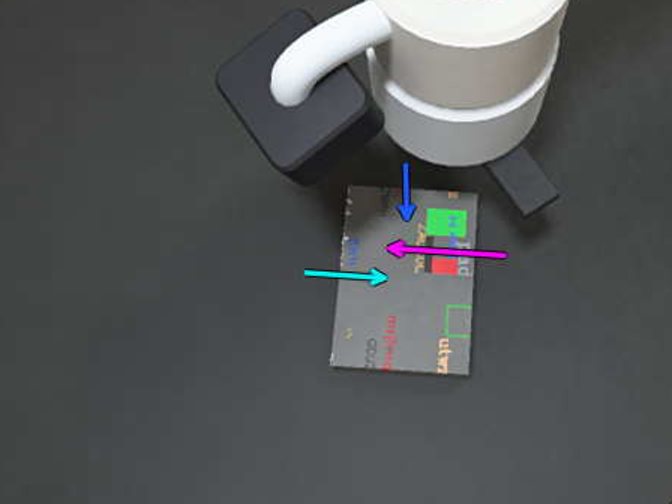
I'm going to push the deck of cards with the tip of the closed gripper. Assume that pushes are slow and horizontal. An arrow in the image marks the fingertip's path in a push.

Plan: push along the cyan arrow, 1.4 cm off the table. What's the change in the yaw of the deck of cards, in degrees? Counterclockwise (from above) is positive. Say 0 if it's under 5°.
0

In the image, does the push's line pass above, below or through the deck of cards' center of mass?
Through it

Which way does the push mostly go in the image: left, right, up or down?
right

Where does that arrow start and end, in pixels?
From (306, 272) to (384, 278)
